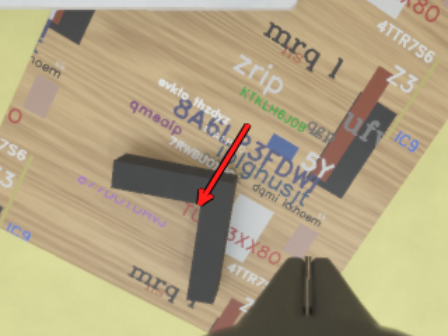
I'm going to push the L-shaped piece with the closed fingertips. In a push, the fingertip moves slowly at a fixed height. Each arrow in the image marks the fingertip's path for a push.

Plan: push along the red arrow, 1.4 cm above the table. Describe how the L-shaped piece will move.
It slides along with almost no turn.
